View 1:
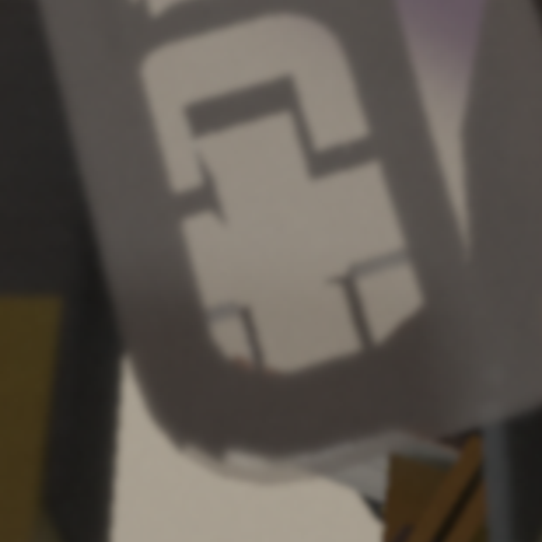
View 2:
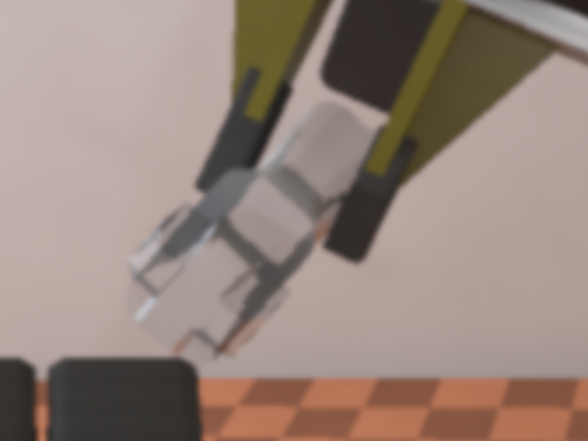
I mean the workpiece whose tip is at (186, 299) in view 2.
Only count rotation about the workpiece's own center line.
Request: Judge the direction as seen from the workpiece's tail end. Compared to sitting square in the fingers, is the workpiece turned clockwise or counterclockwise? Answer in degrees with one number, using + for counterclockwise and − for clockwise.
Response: 17
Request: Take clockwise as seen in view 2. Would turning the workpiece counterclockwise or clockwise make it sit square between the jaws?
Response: counterclockwise
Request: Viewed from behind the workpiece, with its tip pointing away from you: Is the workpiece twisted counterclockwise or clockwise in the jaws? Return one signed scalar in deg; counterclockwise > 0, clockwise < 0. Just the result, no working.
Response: 17
